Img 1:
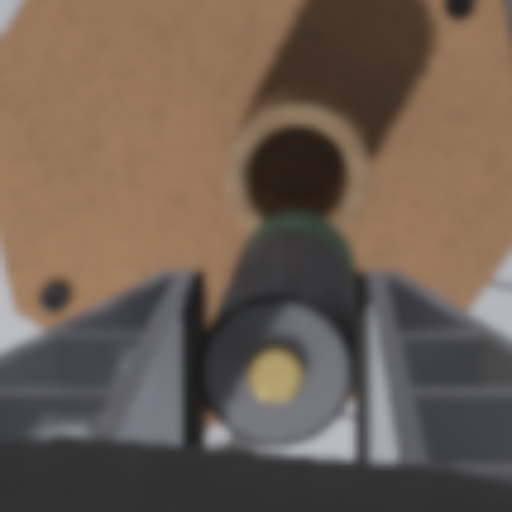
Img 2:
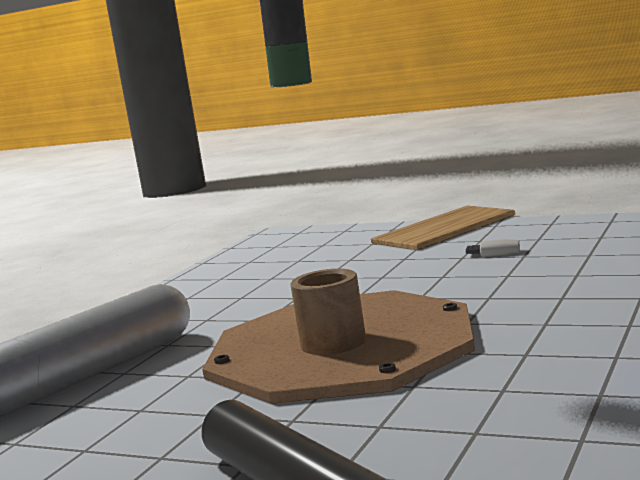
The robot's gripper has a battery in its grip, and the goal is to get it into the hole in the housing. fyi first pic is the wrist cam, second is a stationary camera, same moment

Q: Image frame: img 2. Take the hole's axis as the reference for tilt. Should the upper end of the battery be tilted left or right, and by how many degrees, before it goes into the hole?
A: Left, 2 degrees
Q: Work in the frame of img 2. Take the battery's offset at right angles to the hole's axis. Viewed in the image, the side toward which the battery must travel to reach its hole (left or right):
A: Right
